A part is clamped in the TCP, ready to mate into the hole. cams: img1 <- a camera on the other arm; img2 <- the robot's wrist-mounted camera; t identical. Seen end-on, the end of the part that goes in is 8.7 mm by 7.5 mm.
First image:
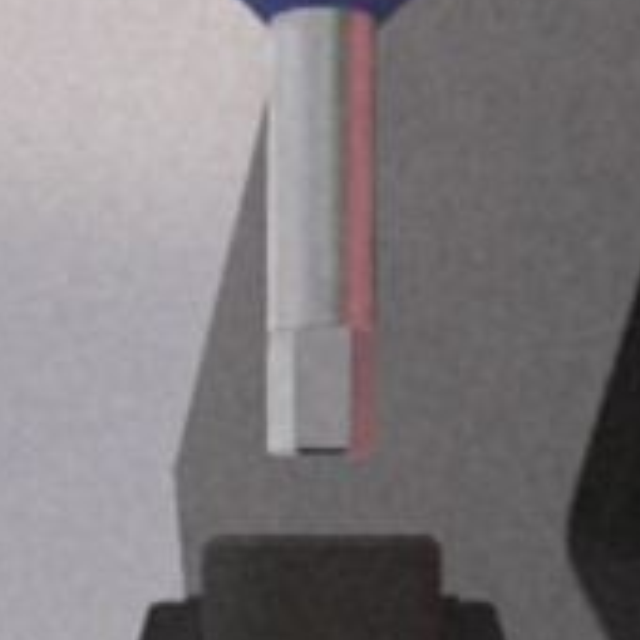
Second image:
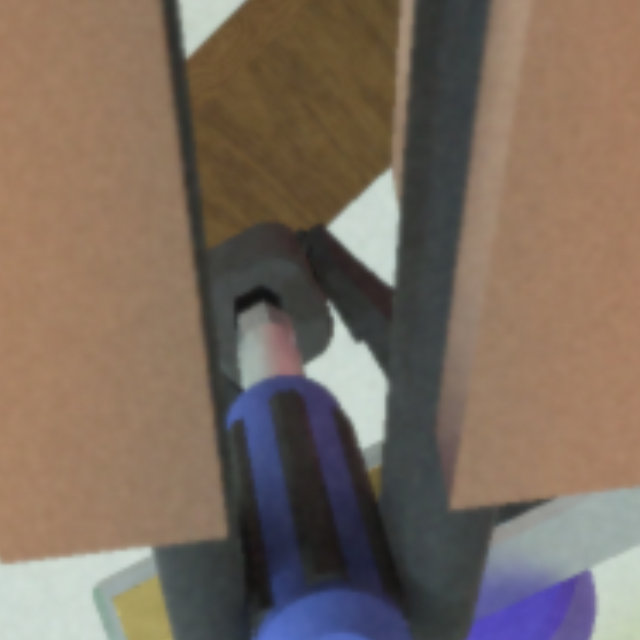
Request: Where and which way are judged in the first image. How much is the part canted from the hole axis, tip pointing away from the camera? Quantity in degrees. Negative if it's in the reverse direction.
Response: 0
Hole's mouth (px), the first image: [321, 536]
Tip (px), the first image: [321, 456]
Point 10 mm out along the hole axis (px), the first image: [321, 412]
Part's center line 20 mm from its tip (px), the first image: [322, 208]
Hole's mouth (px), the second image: [260, 313]
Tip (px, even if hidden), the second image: [263, 328]
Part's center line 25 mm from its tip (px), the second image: [277, 393]
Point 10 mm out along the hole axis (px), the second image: [264, 336]
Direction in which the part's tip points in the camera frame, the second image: [-0.03, -0.52, 0.85]
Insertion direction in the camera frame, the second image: [-0.02, -0.52, 0.85]
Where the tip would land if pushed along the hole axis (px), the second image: [260, 313]
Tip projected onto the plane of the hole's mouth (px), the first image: [321, 536]
